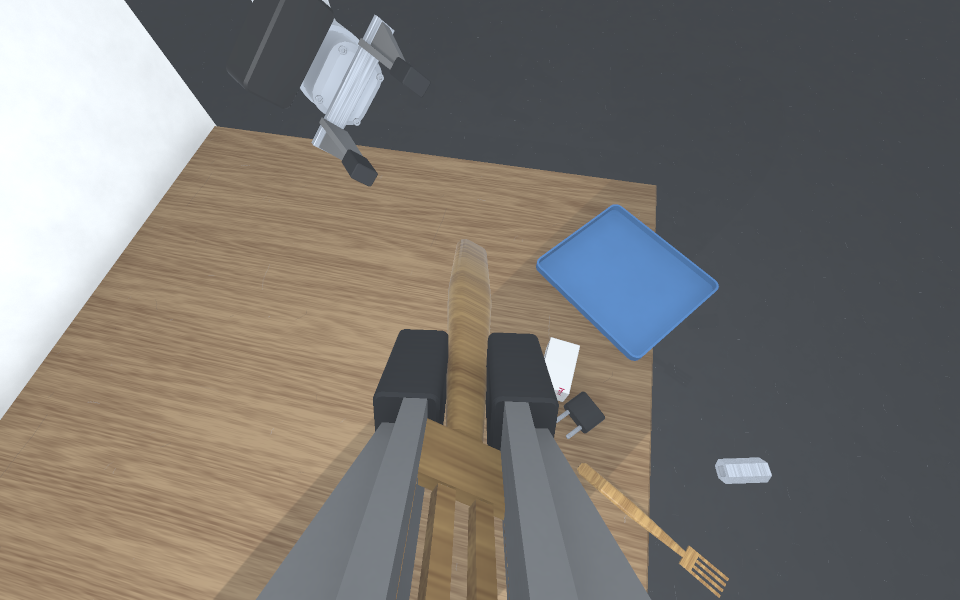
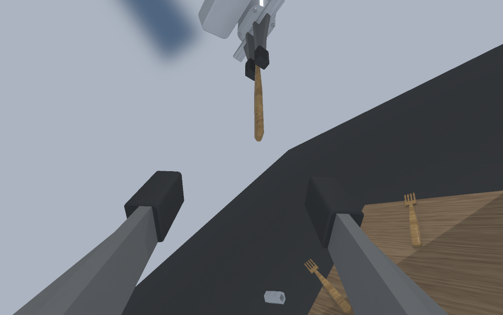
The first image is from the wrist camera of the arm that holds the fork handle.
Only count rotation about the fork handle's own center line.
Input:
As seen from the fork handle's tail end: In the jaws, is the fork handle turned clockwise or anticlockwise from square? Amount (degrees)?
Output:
clockwise, 27 deg

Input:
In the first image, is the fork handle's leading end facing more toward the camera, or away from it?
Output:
away

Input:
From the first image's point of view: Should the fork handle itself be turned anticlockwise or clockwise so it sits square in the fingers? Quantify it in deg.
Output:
anticlockwise, 27 deg
